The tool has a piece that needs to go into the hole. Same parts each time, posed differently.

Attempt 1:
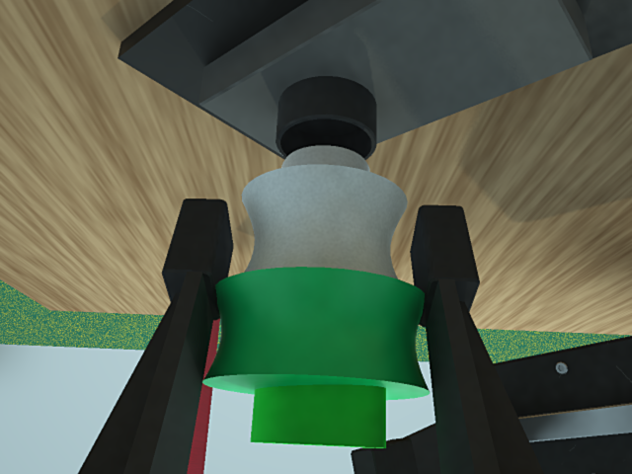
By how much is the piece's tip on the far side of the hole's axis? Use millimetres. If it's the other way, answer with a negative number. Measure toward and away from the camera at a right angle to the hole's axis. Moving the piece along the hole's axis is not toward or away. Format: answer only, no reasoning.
2.0
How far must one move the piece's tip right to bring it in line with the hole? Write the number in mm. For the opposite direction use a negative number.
-0.1
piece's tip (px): (325, 167)
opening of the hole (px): (326, 145)
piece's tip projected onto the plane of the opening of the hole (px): (326, 149)

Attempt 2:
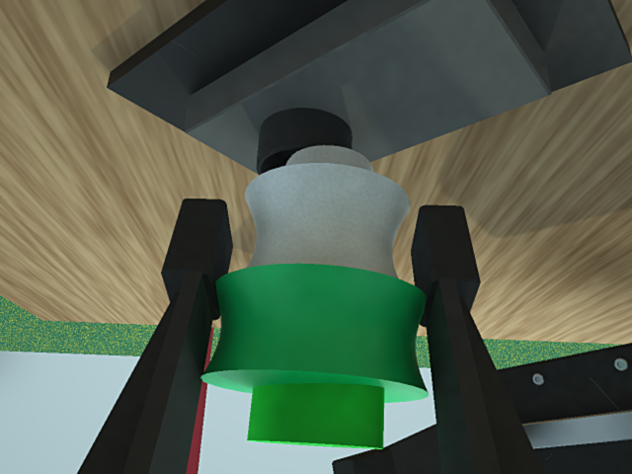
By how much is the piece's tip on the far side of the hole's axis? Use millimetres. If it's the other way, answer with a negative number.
-7.1
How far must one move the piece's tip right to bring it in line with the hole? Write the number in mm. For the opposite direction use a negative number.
-6.5
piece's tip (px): (329, 167)
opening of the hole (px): (304, 172)
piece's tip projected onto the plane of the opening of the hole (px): (329, 159)

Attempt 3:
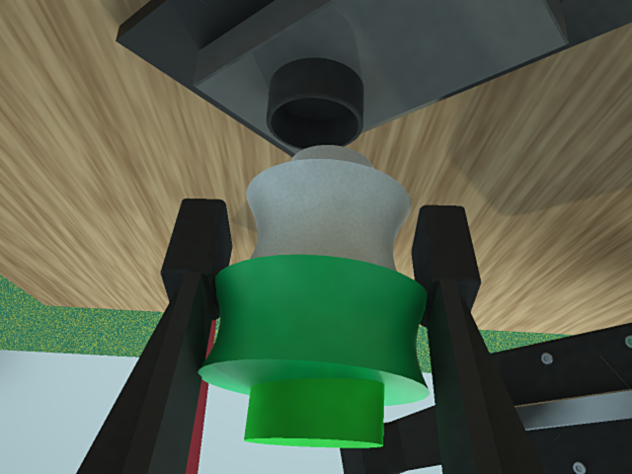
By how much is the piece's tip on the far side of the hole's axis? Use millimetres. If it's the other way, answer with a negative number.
0.6
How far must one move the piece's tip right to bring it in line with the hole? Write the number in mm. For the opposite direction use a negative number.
-4.7
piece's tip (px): (331, 169)
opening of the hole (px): (314, 125)
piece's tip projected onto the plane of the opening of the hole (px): (332, 128)

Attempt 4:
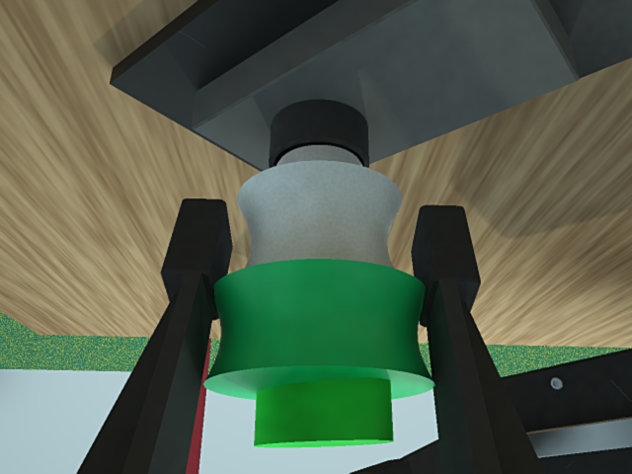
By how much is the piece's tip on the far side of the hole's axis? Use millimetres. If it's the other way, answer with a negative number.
0.0
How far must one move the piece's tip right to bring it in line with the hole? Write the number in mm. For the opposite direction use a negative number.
-0.2
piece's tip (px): (319, 168)
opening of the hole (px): (318, 167)
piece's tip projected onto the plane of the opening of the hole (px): (319, 167)

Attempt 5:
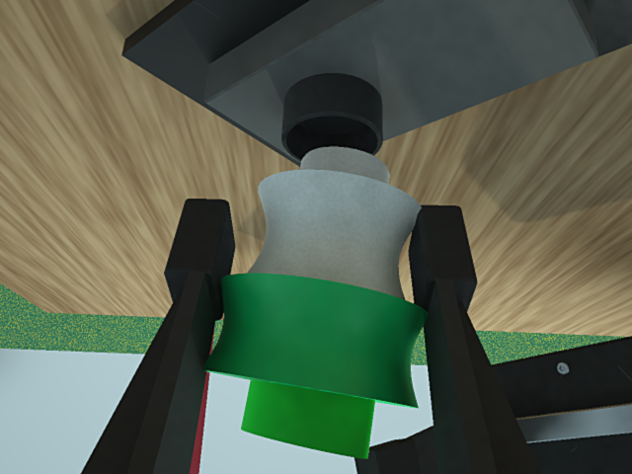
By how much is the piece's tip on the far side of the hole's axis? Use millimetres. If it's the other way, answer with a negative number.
1.4
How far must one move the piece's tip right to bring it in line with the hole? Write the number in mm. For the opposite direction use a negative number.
-3.5
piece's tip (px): (345, 166)
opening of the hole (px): (331, 143)
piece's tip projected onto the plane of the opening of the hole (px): (345, 146)

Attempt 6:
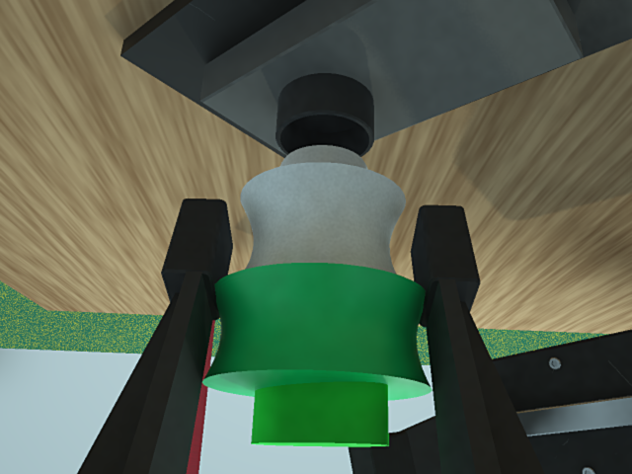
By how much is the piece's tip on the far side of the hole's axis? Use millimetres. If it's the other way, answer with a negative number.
0.0
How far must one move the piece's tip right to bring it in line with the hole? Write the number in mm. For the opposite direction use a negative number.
0.0
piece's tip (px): (323, 168)
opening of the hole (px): (324, 141)
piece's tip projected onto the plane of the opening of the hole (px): (324, 141)
